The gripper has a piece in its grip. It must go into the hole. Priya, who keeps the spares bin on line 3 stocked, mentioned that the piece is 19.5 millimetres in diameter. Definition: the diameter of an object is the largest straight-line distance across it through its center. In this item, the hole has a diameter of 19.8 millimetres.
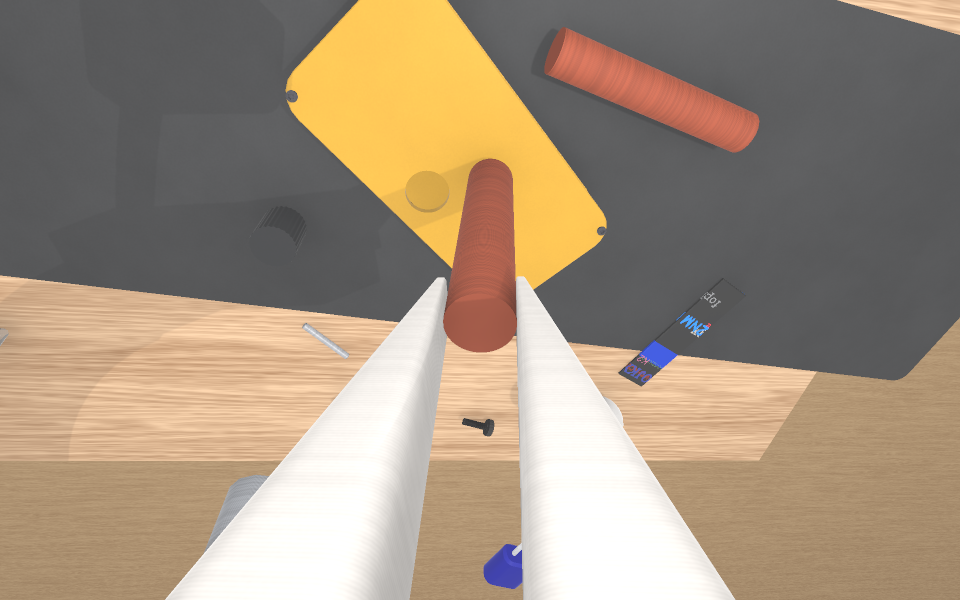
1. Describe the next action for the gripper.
Tilt the piece's tail end 7° right, pivoting on its tip. Move the piece 28 mm left and 3 mm to the far side. Then push it straight in.
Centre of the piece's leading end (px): (490, 180)
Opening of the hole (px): (427, 192)
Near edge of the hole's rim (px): (423, 170)
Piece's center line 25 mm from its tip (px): (488, 203)
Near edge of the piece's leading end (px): (488, 158)
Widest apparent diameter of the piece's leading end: 44 px
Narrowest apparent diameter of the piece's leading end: 42 px
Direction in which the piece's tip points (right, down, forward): [0.04, -0.57, 0.82]
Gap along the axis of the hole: 4 mm
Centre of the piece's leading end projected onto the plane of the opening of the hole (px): (489, 177)
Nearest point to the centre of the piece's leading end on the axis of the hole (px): (427, 195)
